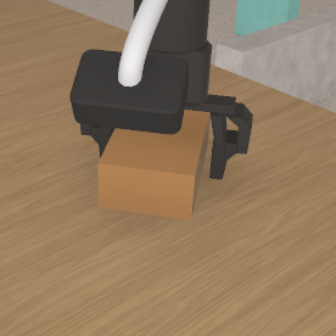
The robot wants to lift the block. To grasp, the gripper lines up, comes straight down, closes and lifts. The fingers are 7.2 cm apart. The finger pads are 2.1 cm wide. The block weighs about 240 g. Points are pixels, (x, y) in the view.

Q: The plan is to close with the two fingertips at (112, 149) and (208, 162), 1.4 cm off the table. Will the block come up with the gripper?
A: Yes
